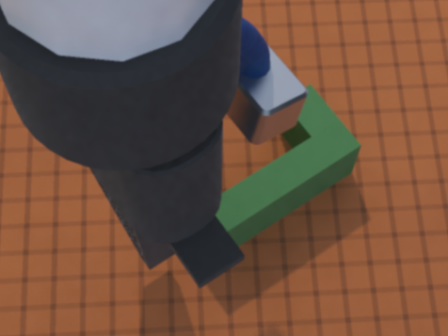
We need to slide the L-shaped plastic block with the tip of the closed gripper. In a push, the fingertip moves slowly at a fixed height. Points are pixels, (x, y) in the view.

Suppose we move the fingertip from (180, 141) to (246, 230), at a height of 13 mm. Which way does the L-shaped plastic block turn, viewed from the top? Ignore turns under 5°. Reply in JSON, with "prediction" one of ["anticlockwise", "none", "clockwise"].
{"prediction": "anticlockwise"}
